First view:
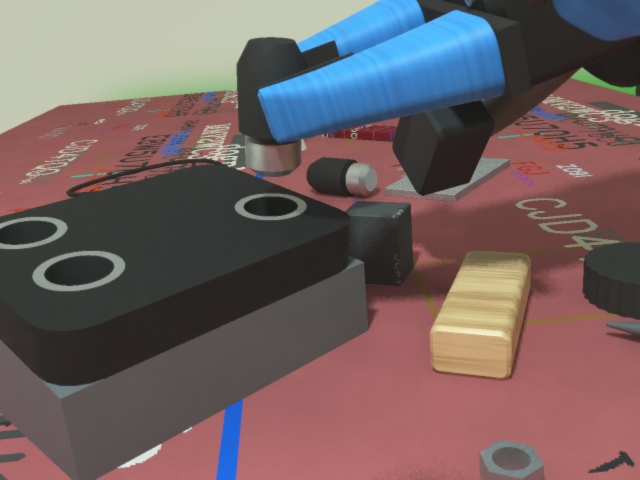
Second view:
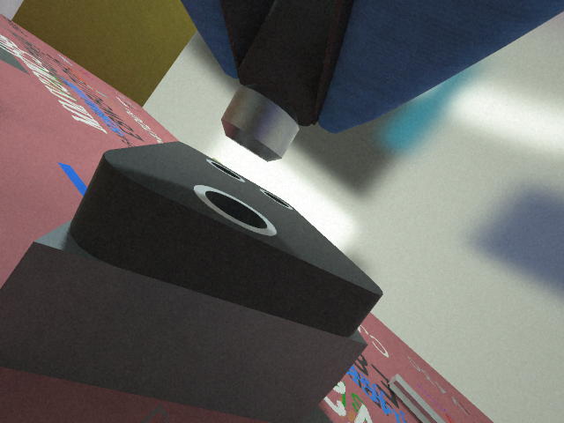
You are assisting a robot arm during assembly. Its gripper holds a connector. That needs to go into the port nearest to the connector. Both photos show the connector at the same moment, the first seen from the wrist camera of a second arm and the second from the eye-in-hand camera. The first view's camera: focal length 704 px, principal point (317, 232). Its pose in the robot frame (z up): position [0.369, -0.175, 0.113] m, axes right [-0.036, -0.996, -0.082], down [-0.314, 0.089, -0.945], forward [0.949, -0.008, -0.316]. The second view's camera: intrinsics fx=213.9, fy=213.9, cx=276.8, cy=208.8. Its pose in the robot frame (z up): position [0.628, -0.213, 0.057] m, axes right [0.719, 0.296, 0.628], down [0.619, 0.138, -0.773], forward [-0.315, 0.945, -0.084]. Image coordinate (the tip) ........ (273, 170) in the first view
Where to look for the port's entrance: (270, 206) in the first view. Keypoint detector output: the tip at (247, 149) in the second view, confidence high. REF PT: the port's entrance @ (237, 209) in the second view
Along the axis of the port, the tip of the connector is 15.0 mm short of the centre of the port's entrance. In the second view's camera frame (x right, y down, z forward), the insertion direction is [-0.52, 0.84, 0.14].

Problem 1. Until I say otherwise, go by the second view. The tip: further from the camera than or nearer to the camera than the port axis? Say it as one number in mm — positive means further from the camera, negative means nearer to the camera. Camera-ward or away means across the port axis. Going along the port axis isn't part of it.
2.0

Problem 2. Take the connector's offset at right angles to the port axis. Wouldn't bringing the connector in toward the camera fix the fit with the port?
Yes
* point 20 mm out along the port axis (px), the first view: (269, 150)
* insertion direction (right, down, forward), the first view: [-0.01, 0.91, 0.41]
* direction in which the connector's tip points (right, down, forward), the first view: [-0.01, 0.91, 0.41]
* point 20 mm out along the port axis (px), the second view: (276, 144)
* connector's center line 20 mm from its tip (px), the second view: (287, 79)
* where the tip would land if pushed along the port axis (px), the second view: (219, 197)
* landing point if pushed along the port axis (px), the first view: (274, 212)
